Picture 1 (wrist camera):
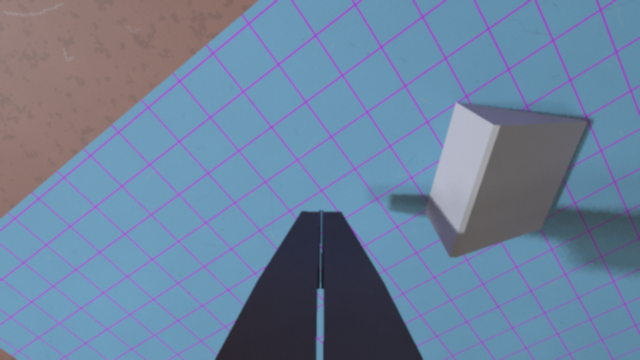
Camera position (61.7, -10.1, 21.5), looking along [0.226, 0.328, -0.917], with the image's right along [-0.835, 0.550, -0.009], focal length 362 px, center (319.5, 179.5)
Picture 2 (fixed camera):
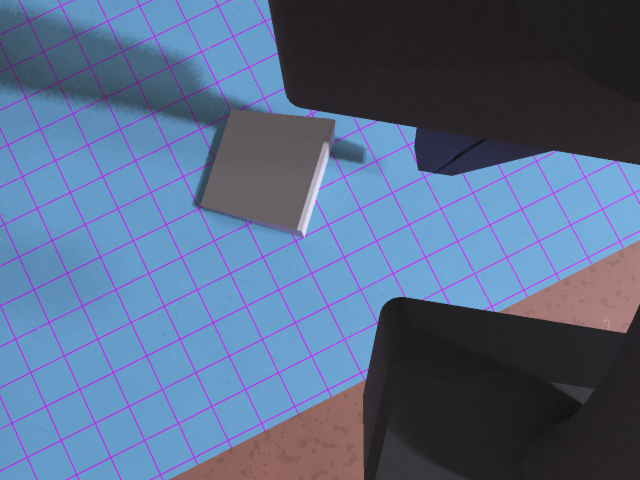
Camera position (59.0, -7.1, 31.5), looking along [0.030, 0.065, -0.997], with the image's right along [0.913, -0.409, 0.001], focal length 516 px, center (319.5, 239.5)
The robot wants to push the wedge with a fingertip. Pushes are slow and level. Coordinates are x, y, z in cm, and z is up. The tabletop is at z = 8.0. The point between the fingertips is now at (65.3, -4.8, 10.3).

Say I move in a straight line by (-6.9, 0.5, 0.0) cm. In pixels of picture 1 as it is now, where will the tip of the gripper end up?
(510, 129)

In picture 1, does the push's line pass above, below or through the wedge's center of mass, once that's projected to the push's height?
Above it

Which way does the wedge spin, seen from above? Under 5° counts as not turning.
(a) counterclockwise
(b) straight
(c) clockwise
c
